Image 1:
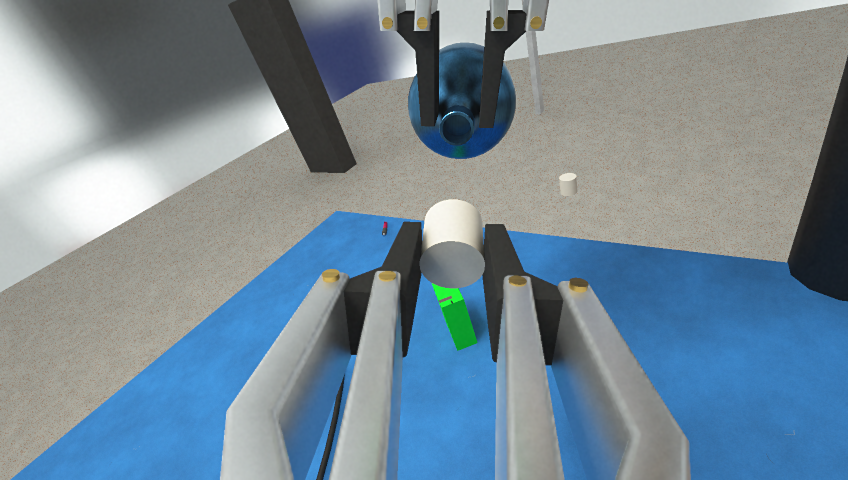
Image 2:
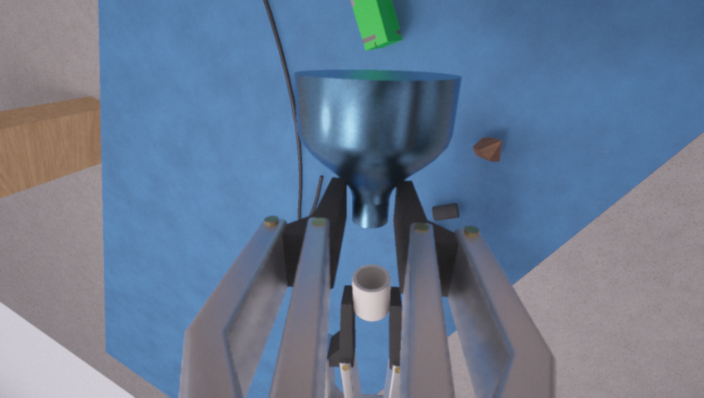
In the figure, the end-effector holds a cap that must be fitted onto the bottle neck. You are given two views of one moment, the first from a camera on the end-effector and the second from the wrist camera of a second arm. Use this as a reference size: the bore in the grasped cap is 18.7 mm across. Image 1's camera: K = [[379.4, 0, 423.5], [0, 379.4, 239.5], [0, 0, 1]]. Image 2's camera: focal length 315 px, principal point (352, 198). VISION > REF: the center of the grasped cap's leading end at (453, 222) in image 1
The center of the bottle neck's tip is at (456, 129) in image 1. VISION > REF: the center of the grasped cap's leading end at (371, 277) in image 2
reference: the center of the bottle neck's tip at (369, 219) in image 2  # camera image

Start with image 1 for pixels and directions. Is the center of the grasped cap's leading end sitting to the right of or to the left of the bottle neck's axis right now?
Right

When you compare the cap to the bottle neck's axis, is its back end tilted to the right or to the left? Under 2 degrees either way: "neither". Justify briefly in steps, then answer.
Leading end at (453, 222)
20 mm back along its center line: (452, 255)
If it were straight, that would be at (449, 250)
The difference has a component of 3.5 px to the right
At about 2.73 px/mm, that's 3.5 / 2.73 = 1.3 mm
Its back end leans asin(1.3 / 20) = 4° that way, so its leading end points to the left
So: Right

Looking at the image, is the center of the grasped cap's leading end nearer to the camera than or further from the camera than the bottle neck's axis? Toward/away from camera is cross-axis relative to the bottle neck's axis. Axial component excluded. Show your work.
Image 1: leading end at (453, 222), bottle neck at (456, 129)
Image 2: leading end at (371, 277), bottle neck at (369, 219)
Let g be the gap along the axis, d the offset away from image 1's camera, and s the offset to the right in image 1
s ≈ 5.0 mm
In image 1 it looks 36.2 mm out along the axis: 0.3 g + 0.95 d - 0.04 s = 36.2
In image 2 it looks 35.0 mm out along the axis: 0.88 g - 0.48 d - 0.05 s = 35.0
Solving: g = 52.0 mm, d = 21.9 mm
So: Further

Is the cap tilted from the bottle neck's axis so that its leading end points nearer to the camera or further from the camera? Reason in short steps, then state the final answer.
If it were straight, the cap would be seen about 31° from end-on
It's seen about 37° from end-on
Its back end leans 37 - 31 = 6° further from the camera, so its leading end points nearer to the camera
So: Nearer
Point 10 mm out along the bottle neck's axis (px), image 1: (455, 135)
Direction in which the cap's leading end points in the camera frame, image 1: [0.08, -0.64, 0.76]
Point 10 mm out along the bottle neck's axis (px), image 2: (369, 237)
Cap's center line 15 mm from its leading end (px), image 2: (371, 294)
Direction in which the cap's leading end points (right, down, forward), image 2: [-0.04, -0.85, -0.52]
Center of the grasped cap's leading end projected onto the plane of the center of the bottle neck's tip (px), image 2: (375, 200)
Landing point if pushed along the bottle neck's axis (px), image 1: (459, 172)
